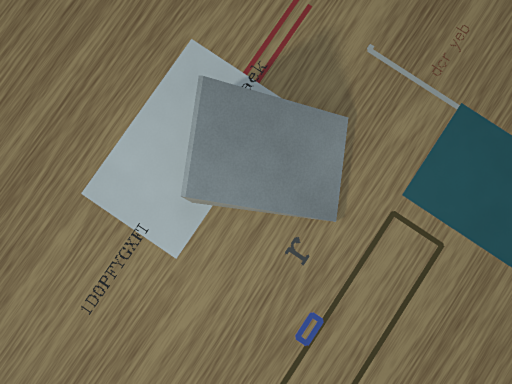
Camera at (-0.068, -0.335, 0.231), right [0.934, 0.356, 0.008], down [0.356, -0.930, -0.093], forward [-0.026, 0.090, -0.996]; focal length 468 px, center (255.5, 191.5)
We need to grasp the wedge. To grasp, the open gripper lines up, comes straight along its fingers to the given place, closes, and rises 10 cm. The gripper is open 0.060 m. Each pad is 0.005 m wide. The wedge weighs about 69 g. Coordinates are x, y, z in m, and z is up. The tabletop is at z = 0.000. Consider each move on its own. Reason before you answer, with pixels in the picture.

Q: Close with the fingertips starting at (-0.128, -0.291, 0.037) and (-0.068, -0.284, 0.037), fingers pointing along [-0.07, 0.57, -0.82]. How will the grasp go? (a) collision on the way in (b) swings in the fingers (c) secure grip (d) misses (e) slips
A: Open fingertips: (157, 88) and (295, 122)
Their height above the table: 0.037 m
Way in: clear.
The fingers overlap it by 0.002 m from their tips.
They meet a corner or a slope.
That's too steep for friction to hold.
Answer: e

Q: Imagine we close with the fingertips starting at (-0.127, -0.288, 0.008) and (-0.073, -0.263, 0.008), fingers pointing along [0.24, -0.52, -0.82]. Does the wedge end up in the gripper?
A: Open fingertips: (172, 101) and (295, 93)
Their height above the table: 0.008 m
Way in: clear.
The fingers overlap it by 0.006 m from their tips.
They meet a corner or a slope.
That's too steep for friction to hold.
Answer: No.
